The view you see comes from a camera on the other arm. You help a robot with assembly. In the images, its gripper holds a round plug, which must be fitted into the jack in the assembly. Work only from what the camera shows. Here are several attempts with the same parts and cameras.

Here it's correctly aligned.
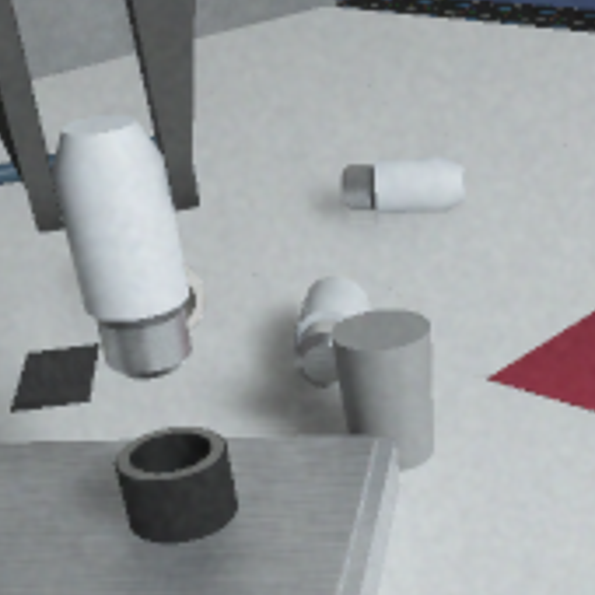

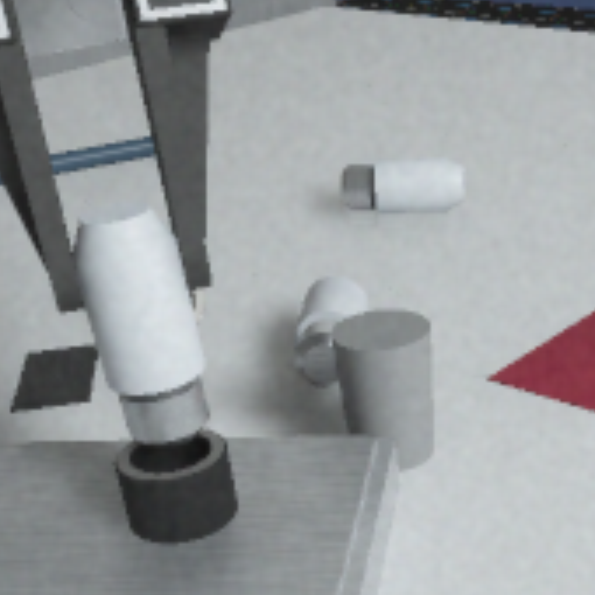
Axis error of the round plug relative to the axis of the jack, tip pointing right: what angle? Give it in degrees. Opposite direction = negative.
2.1
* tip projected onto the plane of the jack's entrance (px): (174, 445)
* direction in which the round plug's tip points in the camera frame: [0.11, 0.84, 0.53]
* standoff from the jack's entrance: 2.8 mm

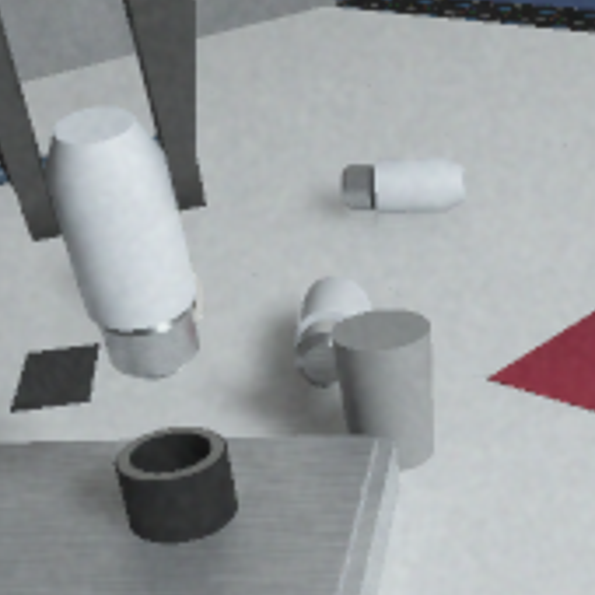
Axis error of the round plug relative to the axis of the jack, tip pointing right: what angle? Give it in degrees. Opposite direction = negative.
2.5
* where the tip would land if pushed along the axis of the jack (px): (182, 475)
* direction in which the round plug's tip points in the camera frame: [0.05, 0.71, 0.70]
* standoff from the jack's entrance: 25.2 mm

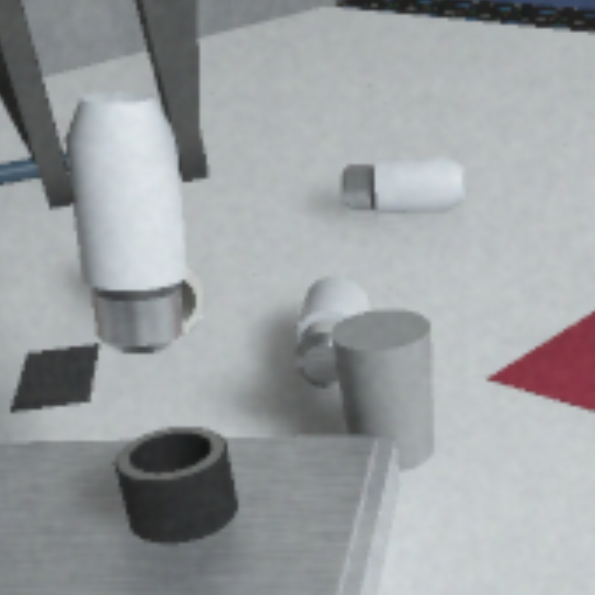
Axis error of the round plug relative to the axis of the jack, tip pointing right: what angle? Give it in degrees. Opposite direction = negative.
-6.3
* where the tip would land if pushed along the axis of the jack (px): (163, 441)
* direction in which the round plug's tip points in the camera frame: [-0.02, 0.88, 0.48]
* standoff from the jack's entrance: 22.5 mm

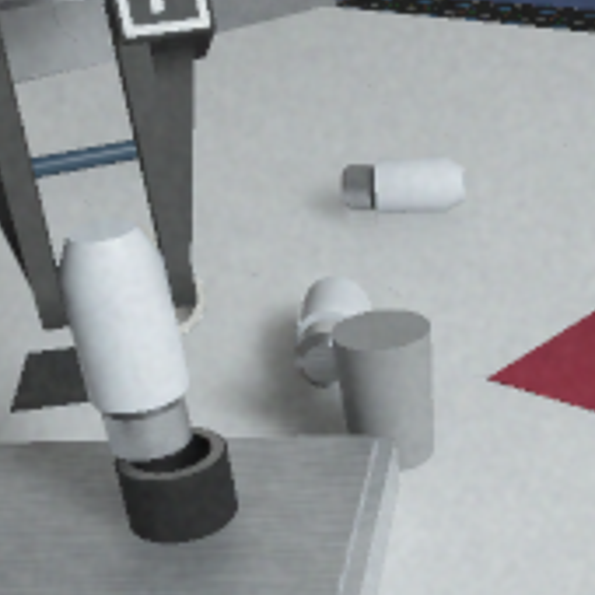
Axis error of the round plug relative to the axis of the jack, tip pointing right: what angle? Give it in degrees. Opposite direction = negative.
0.5
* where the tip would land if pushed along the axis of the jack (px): (154, 453)
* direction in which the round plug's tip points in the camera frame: [0.08, 0.84, 0.54]
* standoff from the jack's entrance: 0.7 mm

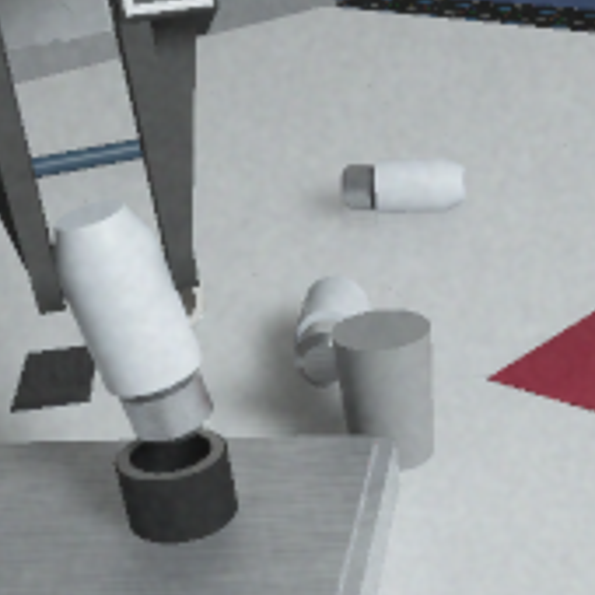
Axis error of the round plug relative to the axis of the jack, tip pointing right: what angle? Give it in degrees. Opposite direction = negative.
9.4
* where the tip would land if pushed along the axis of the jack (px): (182, 449)
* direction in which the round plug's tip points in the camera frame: [0.22, 0.79, 0.57]
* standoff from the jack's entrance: 4.8 mm

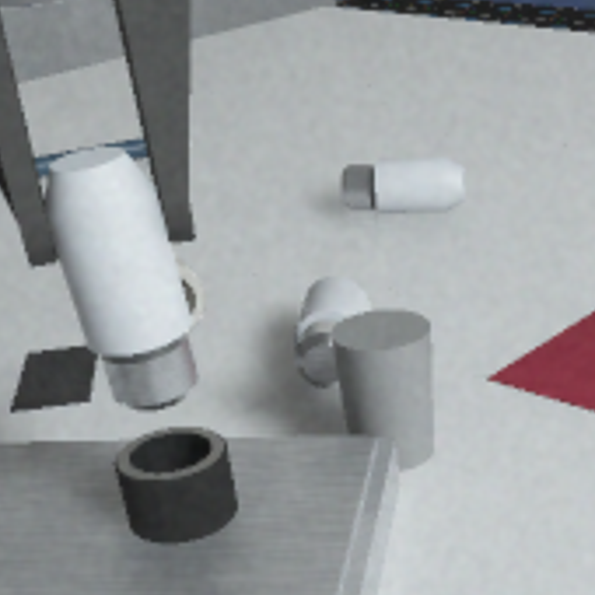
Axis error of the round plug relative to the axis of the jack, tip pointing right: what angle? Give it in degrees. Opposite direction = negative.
4.1
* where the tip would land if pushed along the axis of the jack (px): (174, 466)
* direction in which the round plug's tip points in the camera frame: [0.14, 0.82, 0.56]
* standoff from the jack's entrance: 15.9 mm

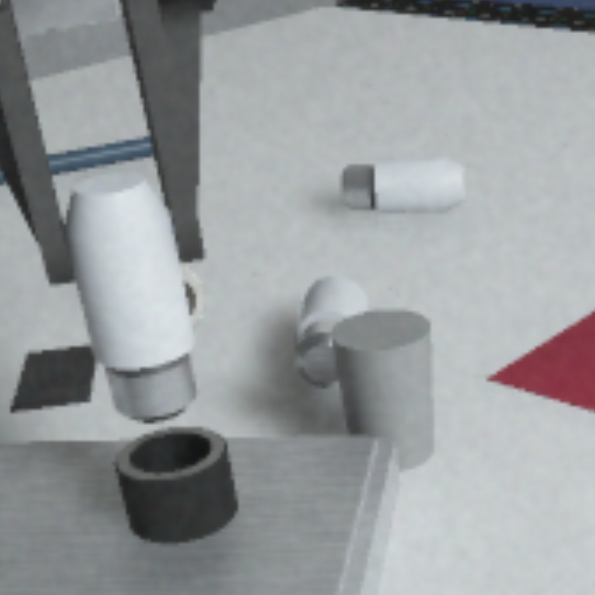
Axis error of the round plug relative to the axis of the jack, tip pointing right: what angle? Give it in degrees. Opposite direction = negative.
-0.1
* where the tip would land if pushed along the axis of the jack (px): (165, 443)
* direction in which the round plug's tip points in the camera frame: [0.06, 0.84, 0.55]
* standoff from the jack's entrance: 8.1 mm
